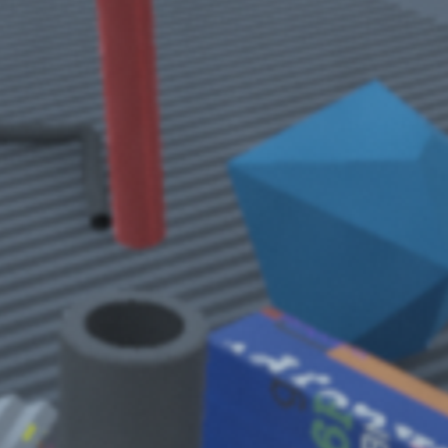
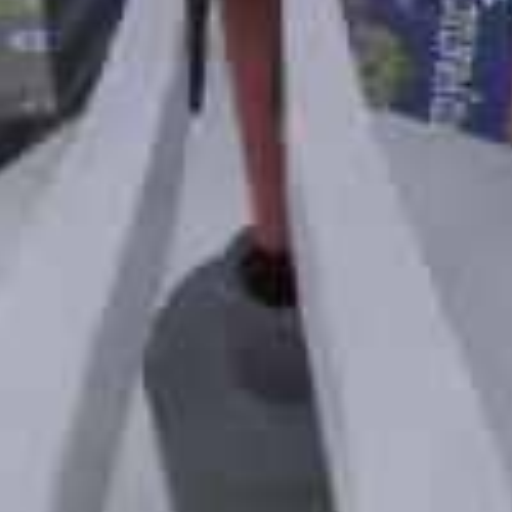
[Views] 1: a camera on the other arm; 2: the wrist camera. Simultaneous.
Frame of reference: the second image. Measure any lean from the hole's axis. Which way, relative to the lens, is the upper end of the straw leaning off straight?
Toward the lens
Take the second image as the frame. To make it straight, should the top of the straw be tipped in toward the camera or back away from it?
It should be tipped 10 degrees back away from the camera.
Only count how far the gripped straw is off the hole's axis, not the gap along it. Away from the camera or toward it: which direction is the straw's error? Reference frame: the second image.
Away from the camera.
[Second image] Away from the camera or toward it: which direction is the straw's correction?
Toward the camera.
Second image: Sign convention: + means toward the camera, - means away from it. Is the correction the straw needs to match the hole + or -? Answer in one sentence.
The correction is +.
